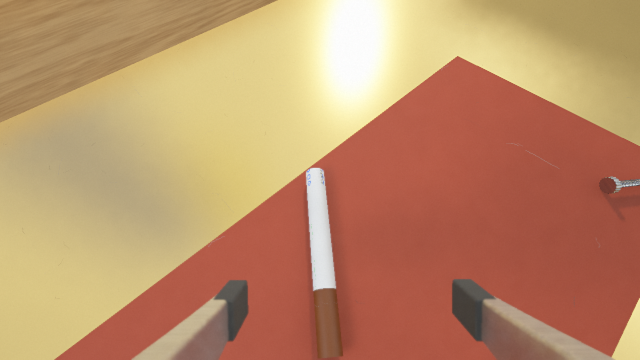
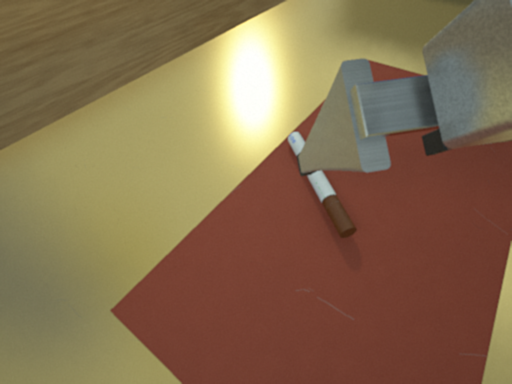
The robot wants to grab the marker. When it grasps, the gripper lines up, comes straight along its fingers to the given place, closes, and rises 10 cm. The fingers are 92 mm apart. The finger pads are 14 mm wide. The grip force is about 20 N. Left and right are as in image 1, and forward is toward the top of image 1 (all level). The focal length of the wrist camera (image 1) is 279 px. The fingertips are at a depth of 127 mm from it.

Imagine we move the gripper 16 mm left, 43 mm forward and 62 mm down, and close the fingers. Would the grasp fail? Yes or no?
Yes
